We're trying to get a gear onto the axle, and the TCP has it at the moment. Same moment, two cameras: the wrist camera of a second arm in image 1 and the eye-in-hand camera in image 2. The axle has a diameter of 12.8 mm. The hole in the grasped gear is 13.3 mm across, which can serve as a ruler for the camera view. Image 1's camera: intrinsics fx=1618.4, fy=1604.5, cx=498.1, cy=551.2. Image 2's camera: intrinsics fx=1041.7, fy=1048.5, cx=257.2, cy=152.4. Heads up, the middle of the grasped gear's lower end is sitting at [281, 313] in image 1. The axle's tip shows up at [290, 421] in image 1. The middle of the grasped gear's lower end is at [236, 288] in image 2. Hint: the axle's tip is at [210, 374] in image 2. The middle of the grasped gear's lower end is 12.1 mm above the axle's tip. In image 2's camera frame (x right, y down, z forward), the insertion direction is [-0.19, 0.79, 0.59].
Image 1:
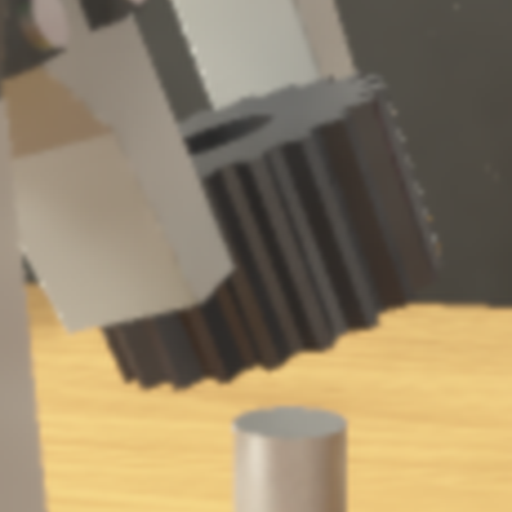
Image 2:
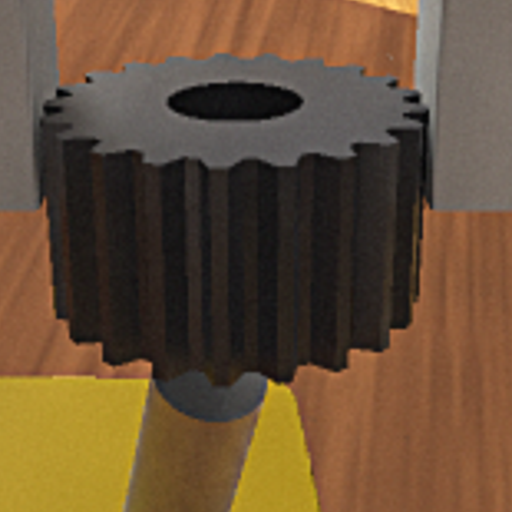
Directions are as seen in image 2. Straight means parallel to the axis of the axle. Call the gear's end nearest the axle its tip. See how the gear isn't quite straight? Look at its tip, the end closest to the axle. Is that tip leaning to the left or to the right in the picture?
Right
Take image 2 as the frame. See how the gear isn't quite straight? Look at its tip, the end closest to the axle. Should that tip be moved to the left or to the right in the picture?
Left
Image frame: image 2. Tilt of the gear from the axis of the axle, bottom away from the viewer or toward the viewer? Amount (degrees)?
Toward, 16°
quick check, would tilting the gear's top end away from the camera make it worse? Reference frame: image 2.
yes
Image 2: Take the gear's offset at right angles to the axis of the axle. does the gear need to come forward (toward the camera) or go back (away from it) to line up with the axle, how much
forward, 1.3 mm
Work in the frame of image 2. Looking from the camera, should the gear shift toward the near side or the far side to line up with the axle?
Near side
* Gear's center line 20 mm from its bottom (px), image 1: [213, 138]
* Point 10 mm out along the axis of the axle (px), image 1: [289, 334]
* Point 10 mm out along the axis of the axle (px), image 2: [226, 310]
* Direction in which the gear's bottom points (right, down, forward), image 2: [0.00, 0.94, 0.34]
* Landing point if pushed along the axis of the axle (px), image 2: [216, 366]
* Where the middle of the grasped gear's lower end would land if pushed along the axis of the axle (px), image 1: [282, 419]
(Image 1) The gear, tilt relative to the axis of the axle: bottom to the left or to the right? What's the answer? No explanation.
Right
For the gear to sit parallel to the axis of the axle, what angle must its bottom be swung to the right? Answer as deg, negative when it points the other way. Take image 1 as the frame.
-20
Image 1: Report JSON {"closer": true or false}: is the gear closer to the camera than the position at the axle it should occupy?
{"closer": false}
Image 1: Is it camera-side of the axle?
No.
